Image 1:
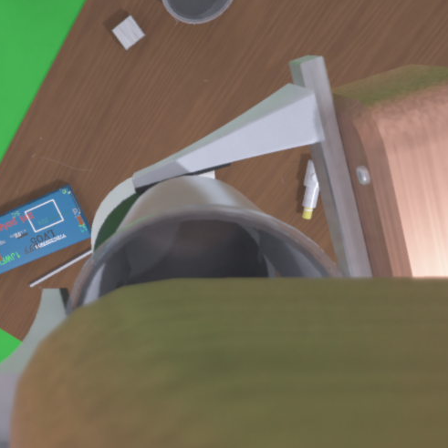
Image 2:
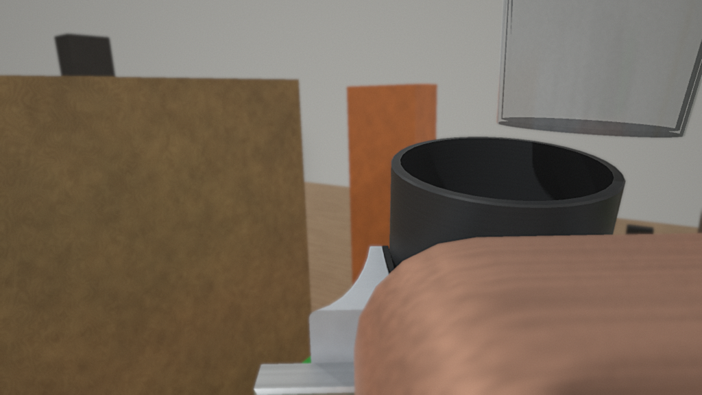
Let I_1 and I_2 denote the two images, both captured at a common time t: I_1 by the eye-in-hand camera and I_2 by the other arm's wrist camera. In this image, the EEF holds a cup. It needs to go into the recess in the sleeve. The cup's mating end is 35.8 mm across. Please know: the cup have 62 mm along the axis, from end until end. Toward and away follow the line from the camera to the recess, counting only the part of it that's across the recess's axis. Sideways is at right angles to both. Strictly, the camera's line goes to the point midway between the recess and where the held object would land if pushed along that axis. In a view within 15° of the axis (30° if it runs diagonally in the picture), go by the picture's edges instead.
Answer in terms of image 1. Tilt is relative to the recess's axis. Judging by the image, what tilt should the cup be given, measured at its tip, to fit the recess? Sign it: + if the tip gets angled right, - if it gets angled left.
-7°
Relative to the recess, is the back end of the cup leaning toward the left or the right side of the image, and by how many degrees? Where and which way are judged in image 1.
Toward the left side, 7 degrees
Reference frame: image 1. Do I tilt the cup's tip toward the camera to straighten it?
Yes.
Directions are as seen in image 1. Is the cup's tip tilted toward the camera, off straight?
No.
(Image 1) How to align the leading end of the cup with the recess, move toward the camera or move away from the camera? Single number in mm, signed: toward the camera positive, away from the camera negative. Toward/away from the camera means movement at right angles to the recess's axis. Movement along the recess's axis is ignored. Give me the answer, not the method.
-14.4
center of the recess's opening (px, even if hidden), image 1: (184, 287)
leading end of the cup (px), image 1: (190, 242)
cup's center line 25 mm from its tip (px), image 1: (194, 272)
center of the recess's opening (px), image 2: (499, 162)
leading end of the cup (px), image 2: (582, 127)
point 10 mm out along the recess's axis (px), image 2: (504, 120)
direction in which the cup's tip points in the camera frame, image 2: [-0.04, 0.97, 0.25]
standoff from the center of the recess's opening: 9.0 mm
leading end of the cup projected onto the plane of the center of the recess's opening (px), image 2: (575, 167)
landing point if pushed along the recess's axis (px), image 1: (184, 233)
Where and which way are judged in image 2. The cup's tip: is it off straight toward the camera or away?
Toward, by 8°.
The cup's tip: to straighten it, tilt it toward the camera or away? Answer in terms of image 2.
Away, by 8°.
